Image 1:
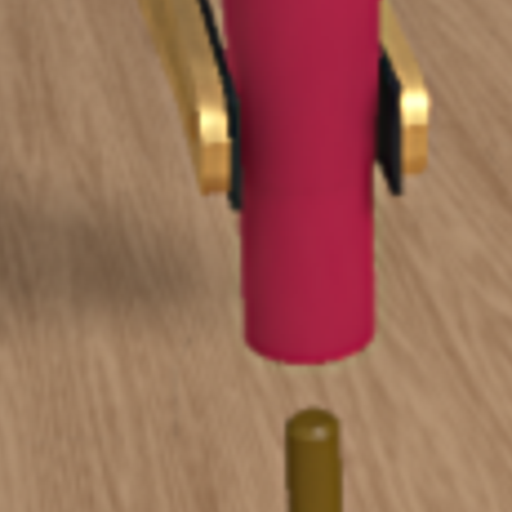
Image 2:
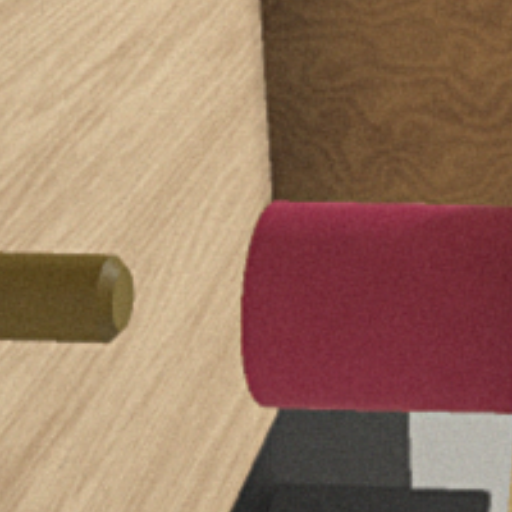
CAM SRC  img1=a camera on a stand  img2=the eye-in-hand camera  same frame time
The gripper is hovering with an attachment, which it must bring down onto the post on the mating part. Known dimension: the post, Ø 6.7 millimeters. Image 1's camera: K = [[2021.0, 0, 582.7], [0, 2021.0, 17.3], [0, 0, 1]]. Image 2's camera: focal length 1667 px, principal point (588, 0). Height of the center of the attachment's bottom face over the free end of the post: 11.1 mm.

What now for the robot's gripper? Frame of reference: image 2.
It's lined up and straight, so push it straight on.
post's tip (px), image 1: (312, 418)
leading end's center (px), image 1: (309, 334)
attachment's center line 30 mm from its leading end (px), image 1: (304, 94)
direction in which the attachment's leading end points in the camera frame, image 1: [-0.02, 0.95, 0.33]
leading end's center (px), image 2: (266, 303)
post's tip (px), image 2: (123, 299)
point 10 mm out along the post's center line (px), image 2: (252, 302)
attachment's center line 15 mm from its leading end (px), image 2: (463, 307)
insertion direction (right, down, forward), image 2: [-1.00, -0.01, 0.07]
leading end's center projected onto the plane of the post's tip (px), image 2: (123, 299)
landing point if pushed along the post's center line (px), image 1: (312, 418)
